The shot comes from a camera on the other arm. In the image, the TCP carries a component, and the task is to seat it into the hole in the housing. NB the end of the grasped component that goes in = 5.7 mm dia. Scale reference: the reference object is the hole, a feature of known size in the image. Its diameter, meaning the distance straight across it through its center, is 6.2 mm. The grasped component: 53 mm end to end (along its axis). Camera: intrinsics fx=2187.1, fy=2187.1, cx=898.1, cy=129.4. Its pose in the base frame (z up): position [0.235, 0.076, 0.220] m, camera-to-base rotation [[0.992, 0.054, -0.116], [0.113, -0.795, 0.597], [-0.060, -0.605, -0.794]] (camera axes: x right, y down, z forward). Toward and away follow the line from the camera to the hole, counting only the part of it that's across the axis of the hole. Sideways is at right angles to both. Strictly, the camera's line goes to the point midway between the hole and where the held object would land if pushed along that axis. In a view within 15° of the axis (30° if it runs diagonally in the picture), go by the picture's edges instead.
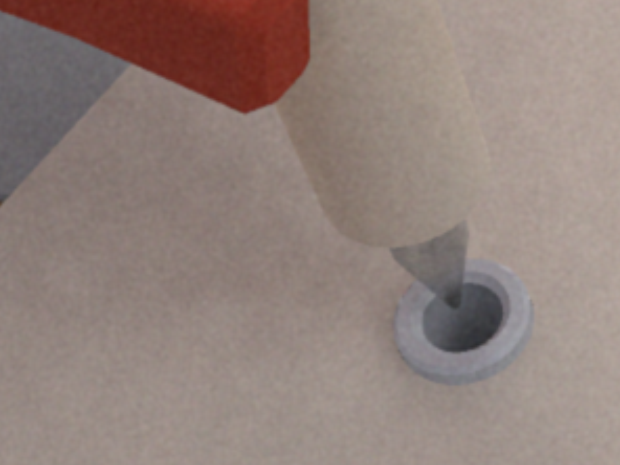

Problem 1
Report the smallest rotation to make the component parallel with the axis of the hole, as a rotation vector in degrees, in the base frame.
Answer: [0, 0, 0]
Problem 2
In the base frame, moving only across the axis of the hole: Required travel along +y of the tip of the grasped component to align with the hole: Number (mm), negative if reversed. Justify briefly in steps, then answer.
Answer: Move right ≈ 0.1 mm, along [0.85, 0.52, 0.00]
Move to the far side ≈ 0.2 mm, along [-0.52, 0.85, 0.00]
y: 0.1 × 0.52 + 0.2 × 0.85 = 0.2 mm
Final answer: 0.2
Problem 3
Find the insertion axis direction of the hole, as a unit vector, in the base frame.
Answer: [0.00, 0.00, -1.00]
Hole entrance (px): x=460, y=312
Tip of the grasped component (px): x=455, y=304
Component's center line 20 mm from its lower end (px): x=391, y=143
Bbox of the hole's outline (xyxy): [419, 278, 501, 347]
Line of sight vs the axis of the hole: 36 degrees
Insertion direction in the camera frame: [0.06, 0.60, 0.79]
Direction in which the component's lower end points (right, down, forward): [0.06, 0.61, 0.79]
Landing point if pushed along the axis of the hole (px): x=459, y=314
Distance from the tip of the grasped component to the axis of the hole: 0.2 mm
